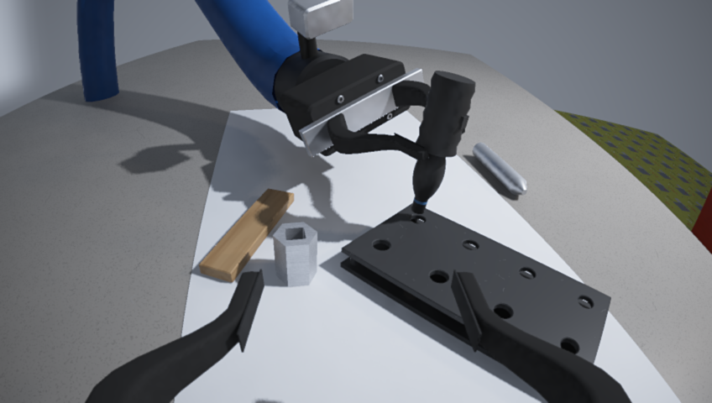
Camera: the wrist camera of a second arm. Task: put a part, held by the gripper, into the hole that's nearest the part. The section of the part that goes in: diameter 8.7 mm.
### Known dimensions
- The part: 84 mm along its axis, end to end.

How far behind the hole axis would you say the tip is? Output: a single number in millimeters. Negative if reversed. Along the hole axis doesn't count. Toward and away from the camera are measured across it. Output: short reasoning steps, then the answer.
Tip at [417, 210], hole at [417, 219]
Gap along the axis ≈ 5.7 mm
Pushed straight in, it lands at [416, 218]
Its miss has a component of 0.5 px away from the viewer
Scale that way ≈ 0.86 px/mm
Offset = 0.5 / 0.86 = 0.6 mm
=> 0.6

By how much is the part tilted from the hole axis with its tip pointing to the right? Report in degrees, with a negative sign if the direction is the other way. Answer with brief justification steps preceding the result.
Tip at [417, 210]
50 mm back along its center line: [439, 135]
If it were straight, that would be at [430, 133]
The difference has a component of 9.5 px to the right
At about 1.81 px/mm, that's 9.5 / 1.81 = 5.2 mm
Its back end leans asin(5.2 / 50) = 6° that way, so its tip points to the left
=> -6

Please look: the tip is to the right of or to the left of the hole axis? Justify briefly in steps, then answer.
Tip at [417, 210], hole at [417, 219]
Gap along the axis ≈ 5.7 mm
Pushed straight in, it lands at [416, 218]
Its miss has a component of 1.7 px to the left
Scale that way ≈ 1.61 px/mm
Offset = 1.7 / 1.61 = 1.1 mm
=> left
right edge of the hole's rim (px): [425, 220]
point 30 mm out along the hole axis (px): [425, 175]
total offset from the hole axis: 1.2 mm
